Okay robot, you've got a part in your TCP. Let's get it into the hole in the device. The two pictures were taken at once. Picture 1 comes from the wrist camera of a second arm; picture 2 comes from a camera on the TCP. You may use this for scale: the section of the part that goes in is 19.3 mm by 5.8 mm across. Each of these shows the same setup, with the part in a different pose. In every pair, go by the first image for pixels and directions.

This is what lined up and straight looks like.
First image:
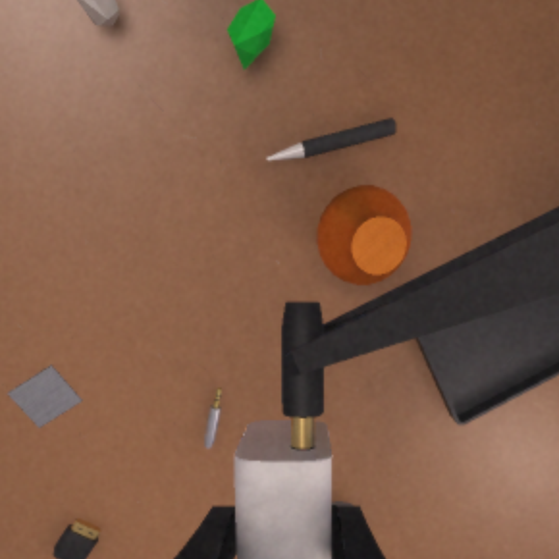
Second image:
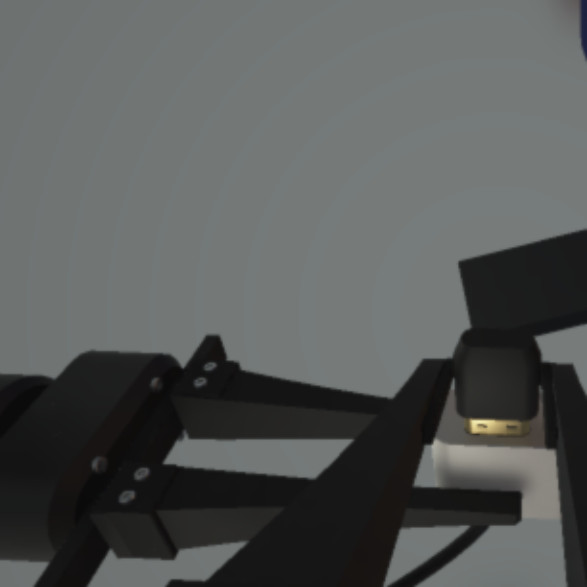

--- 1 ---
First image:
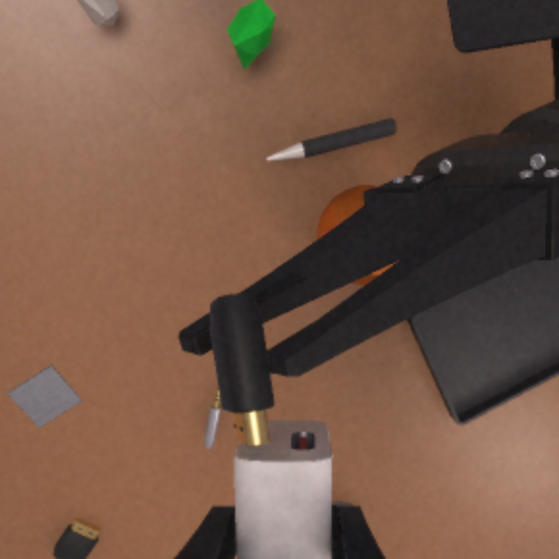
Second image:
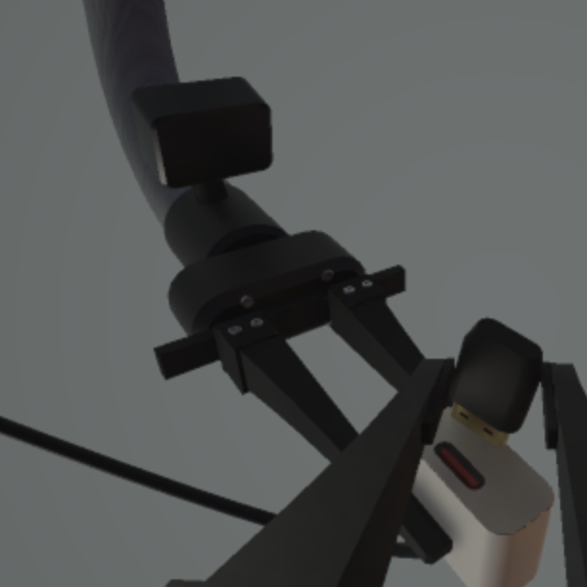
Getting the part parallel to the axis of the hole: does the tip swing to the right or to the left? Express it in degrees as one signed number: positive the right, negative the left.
-7.7
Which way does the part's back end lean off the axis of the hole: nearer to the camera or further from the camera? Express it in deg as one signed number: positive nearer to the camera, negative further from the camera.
-5.9
